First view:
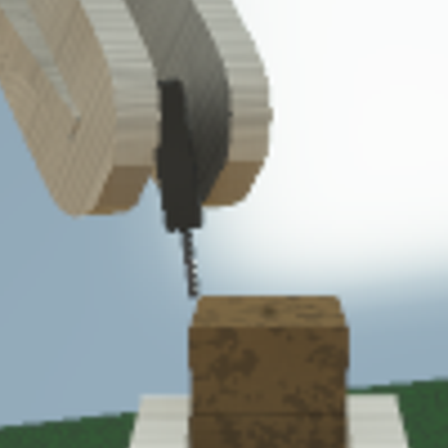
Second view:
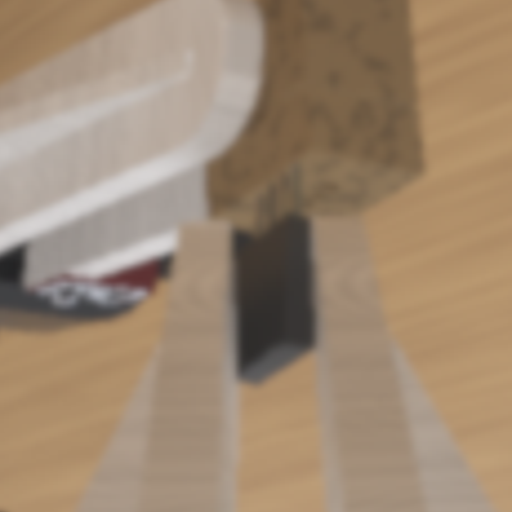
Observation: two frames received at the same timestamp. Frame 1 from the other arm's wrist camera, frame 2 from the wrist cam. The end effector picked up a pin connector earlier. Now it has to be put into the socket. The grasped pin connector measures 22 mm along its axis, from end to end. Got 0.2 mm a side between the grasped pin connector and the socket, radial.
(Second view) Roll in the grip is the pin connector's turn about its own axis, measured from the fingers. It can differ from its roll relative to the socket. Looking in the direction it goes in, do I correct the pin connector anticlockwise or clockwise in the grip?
anticlockwise

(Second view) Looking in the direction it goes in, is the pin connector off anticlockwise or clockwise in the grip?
clockwise

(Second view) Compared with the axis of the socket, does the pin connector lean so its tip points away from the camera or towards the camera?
away

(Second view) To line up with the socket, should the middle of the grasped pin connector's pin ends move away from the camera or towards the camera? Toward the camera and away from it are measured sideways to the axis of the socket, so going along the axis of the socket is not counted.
away
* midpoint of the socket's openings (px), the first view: [268, 311]
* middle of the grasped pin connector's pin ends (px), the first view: [195, 296]
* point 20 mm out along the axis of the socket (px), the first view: [268, 108]
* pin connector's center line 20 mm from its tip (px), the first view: [168, 102]
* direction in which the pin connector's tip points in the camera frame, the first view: [0.13, 0.97, 0.18]
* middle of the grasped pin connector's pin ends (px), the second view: [277, 180]
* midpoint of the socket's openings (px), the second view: [312, 199]
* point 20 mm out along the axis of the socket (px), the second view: [322, 370]
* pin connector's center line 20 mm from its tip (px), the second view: [271, 349]
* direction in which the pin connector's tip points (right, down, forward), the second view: [0.03, -0.91, 0.42]
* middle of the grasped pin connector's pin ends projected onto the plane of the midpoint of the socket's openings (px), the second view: [277, 172]
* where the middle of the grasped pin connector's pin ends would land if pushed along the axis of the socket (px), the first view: [195, 304]

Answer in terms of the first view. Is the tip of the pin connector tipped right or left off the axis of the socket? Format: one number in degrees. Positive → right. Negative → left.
+7

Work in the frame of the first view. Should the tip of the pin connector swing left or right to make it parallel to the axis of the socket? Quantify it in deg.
left, 7°
